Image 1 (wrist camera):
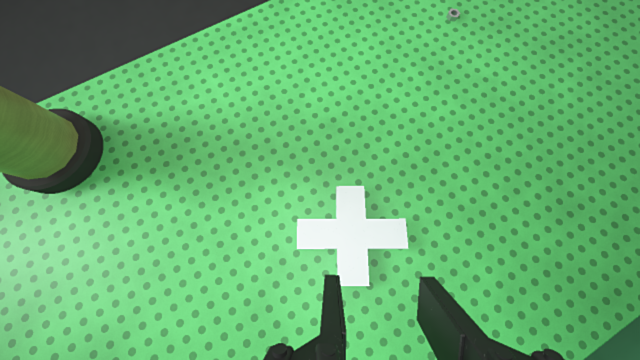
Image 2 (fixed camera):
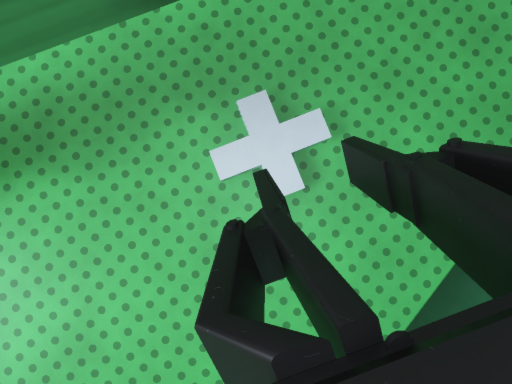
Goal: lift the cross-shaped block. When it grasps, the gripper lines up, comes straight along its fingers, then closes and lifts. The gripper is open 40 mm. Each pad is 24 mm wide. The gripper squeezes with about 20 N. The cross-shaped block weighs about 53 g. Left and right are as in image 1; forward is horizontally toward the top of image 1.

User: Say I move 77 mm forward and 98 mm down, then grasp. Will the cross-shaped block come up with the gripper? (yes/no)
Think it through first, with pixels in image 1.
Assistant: Open fingertips: (330, 193) and (373, 194)
Their height above the table: 24 mm
Way in: clear.
Between the pads: nothing. They close 6 mm short of it.
Answer: no
